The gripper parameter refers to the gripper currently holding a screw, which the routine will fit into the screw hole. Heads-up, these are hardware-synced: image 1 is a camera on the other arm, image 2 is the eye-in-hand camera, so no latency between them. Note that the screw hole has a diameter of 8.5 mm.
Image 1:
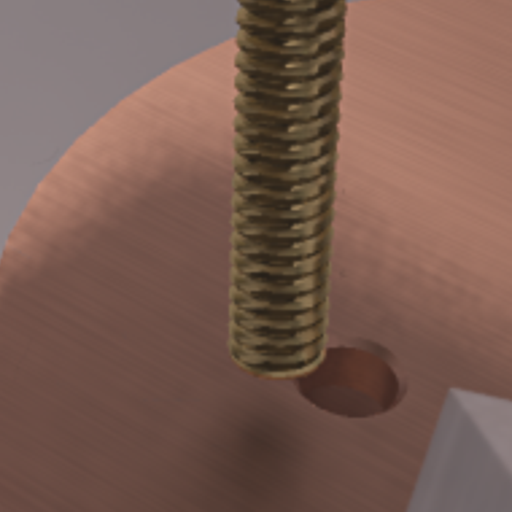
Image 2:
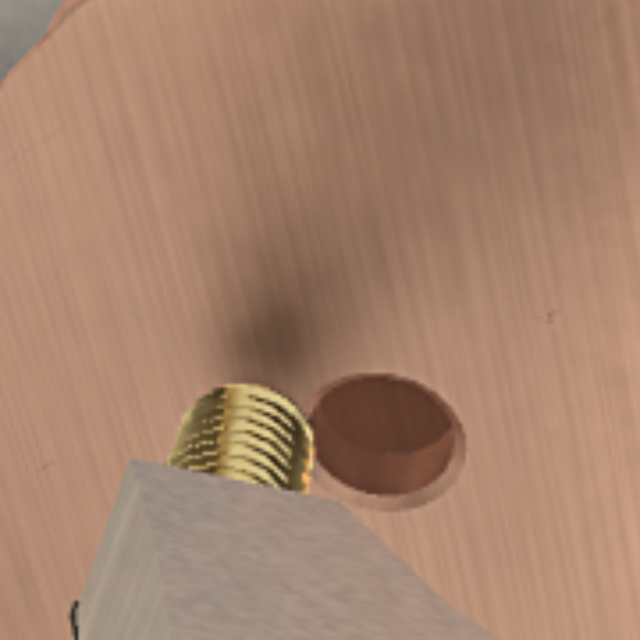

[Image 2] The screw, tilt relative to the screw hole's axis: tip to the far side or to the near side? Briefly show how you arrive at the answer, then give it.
Tip at (246, 442)
10 mm back along its center line: (225, 515)
If it were straight, that would be at (217, 541)
The difference has a component of 25.3 px to the near side
At about 14.92 px/mm, that's 25.3 / 14.92 = 1.7 mm
Its tail end leans asin(1.7 / 10) = 10° that way, so its tip points to the far side
=> Far side
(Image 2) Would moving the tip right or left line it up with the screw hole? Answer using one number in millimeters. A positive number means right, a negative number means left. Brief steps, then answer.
Tip at (246, 442), screw hole at (379, 443)
Gap along the axis ≈ 4.8 mm
Pushed straight in, it lands at (259, 400)
Its miss has a component of 126.6 px left
Scale that way ≈ 17.22 px/mm
Offset = 126.6 / 17.22 = 7.4 mm
=> 7.4
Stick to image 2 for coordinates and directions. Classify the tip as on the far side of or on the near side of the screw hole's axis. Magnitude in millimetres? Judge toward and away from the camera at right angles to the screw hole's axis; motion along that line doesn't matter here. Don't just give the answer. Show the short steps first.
Image 2: tip at (246, 442), screw hole at (379, 443)
Image 1: tip at (277, 354), screw hole at (349, 375)
Let g be the gap along the axis, d the offset away from image 2's camera, and s the offset to the right in image 2
s ≈ -7.4 mm
In image 2 it looks 1.4 mm out along the axis: 0.55 g + 0.84 d + 0.05 s = 1.4
In image 1 it looks 0.5 mm out along the axis: 0.73 g - 0.49 d + 0.47 s = 0.5
Solving: g = 4.8 mm, d = -1.0 mm
=> Near side, 1.0 mm
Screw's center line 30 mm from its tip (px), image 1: (291, 4)
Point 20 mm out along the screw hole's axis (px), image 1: (389, 186)
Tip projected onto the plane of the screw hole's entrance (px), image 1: (270, 396)
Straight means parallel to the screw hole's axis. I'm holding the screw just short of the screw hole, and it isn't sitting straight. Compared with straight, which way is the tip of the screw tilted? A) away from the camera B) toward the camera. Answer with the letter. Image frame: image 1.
B
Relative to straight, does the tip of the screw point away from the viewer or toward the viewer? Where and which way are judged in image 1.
toward
